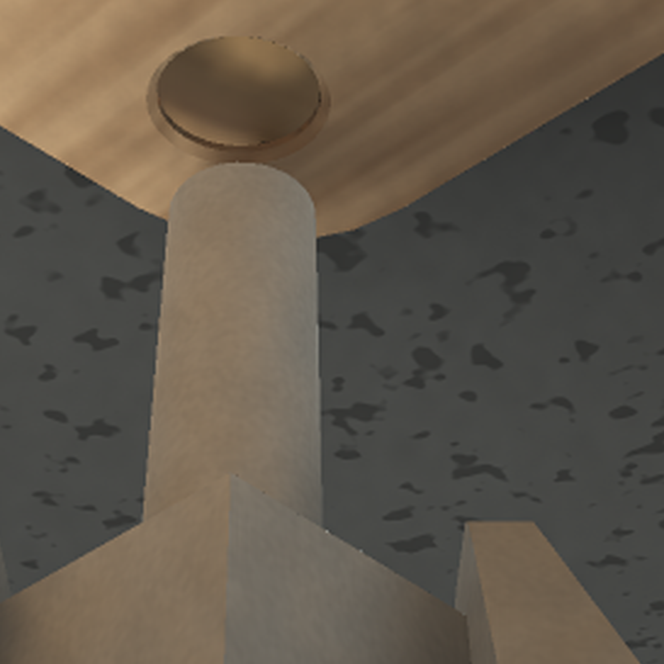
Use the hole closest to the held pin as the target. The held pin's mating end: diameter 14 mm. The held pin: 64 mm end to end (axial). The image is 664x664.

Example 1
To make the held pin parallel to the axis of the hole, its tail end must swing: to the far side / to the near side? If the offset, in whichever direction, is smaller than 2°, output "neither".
Far side
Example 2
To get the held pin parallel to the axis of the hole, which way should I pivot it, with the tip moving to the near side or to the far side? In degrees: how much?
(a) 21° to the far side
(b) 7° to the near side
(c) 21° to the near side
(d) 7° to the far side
b
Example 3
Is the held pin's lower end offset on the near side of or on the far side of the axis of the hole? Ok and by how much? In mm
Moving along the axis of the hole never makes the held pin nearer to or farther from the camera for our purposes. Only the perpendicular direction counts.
7.1 mm to the far side
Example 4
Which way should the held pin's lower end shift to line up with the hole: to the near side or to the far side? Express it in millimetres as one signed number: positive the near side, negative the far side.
+7.1
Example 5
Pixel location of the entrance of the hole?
(238, 103)
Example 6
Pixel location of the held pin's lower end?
(242, 217)
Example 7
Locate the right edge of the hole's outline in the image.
(320, 106)
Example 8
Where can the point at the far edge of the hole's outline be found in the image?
(237, 158)
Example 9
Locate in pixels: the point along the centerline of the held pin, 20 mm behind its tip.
(237, 380)
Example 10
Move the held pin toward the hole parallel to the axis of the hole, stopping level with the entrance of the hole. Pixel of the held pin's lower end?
(243, 153)
